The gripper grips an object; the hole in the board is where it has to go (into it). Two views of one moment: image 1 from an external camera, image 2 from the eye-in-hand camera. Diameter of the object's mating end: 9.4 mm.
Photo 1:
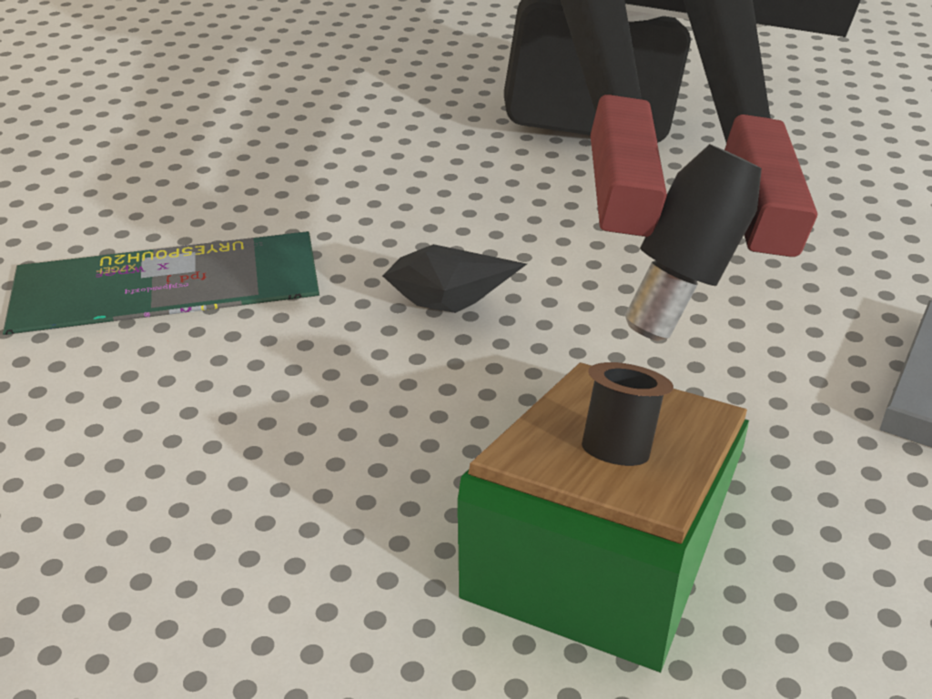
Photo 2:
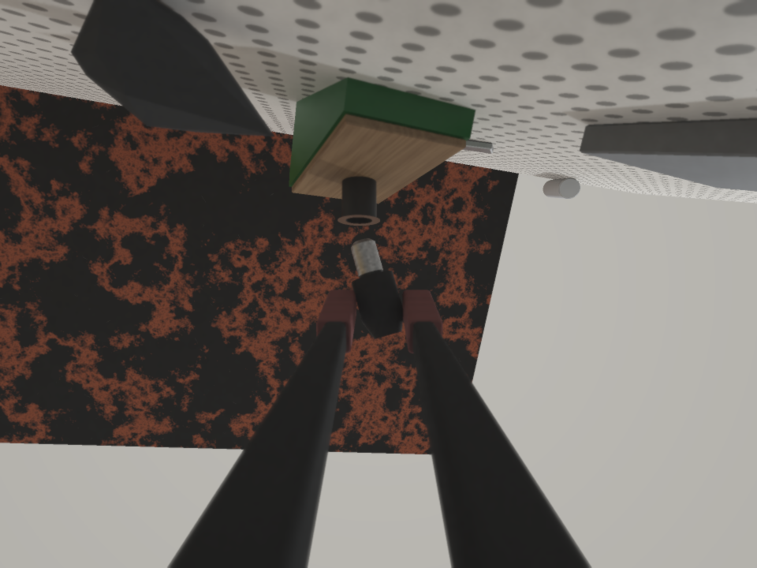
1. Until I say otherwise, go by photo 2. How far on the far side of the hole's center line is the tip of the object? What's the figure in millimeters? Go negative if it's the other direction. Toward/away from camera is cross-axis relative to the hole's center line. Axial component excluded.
-2.6
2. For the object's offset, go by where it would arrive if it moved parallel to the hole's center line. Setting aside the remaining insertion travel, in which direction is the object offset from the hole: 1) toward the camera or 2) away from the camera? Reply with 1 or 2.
1
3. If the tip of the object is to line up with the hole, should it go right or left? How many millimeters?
Left, 1.1 mm
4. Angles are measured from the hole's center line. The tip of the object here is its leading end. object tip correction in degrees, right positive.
16
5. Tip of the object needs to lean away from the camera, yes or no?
No
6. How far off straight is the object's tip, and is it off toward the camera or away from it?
2°, away from the camera
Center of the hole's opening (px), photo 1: x=630, y=378
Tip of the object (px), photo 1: x=644, y=332
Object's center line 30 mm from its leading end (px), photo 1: x=719, y=187
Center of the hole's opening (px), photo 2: x=359, y=220
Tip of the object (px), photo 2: x=361, y=241
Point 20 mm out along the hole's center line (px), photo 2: x=358, y=272
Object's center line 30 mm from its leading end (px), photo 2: x=383, y=319
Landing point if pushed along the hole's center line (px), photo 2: x=362, y=218
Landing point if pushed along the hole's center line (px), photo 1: x=634, y=374
